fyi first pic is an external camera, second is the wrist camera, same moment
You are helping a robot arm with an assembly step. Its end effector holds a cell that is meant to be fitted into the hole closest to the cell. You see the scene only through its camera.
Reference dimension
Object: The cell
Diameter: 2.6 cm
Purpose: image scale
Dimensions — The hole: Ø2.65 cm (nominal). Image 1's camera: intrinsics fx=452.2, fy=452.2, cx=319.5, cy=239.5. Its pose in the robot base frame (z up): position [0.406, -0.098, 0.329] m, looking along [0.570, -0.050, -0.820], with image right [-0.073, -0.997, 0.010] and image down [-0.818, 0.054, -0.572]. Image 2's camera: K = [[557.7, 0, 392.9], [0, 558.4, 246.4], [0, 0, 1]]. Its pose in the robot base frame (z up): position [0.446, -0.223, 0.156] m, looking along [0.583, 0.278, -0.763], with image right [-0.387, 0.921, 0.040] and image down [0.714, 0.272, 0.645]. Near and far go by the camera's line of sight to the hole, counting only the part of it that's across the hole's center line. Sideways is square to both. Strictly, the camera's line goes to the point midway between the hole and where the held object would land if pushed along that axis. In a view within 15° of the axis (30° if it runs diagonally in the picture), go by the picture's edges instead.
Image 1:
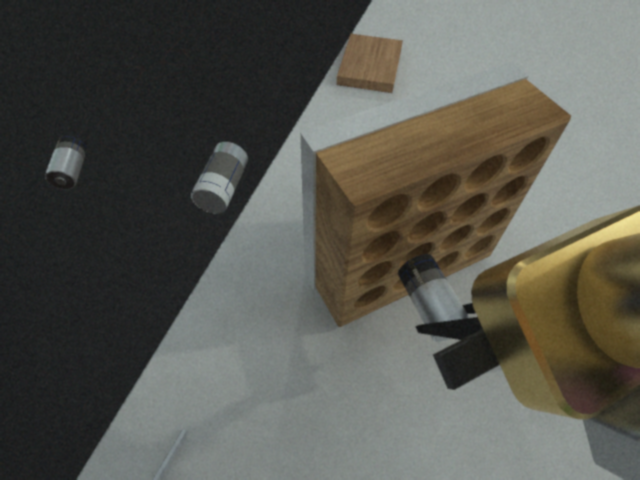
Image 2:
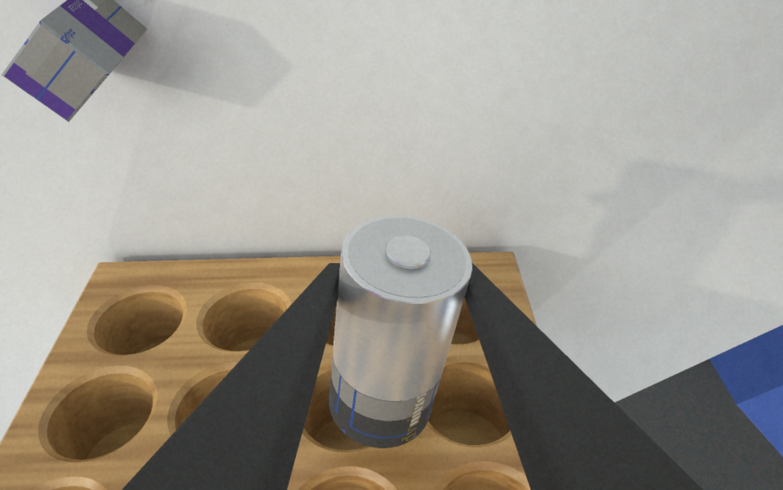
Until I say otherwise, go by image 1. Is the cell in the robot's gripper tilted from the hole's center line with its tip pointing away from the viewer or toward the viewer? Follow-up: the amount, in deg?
4 degrees away
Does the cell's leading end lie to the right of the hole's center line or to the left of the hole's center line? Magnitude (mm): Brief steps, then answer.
Tip at (415, 265), hole at (417, 256)
Gap along the axis ≈ 8.2 mm
Pushed straight in, it lands at (408, 256)
Its miss has a component of 7.3 px to the left
Scale that way ≈ 1.48 px/mm
Offset = 7.3 / 1.48 = 4.9 mm
Answer: 4.9 mm left
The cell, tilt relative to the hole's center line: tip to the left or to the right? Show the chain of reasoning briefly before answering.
Tip at (415, 265)
30 mm back along its center line: (436, 303)
If it were straight, that would be at (441, 301)
The difference has a component of 5.1 px to the left
At about 1.6 px/mm, that's 5.1 / 1.6 = 3.2 mm
Its tail end leans asin(3.2 / 30) = 6° that way, so its tip points to the right
Answer: right
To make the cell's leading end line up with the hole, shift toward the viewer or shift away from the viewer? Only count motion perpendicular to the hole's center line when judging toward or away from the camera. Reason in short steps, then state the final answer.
Image 1: tip at (415, 265), hole at (417, 256)
Image 2: tip at (380, 401), hole at (348, 401)
Let g be the gap along the axis, d the offset away from image 1's camera, and s the offset to the right in image 1
s ≈ -4.9 mm
In image 1 it looks 4.1 mm out along the axis: 0.93 g + 0.37 d = 4.1
In image 2 it looks -0.9 mm out along the axis: 0.57 g + 0.76 d - 0.31 s = -0.9
Solving: g = 8.1 mm, d = -9.2 mm
Answer: away
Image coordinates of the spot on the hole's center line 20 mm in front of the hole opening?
(434, 278)
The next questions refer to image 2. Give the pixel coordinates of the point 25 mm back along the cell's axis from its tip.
(392, 337)
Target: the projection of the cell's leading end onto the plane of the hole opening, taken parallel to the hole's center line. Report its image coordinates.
(380, 420)
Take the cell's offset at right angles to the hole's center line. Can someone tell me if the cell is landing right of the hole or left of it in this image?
It's landing right of it.
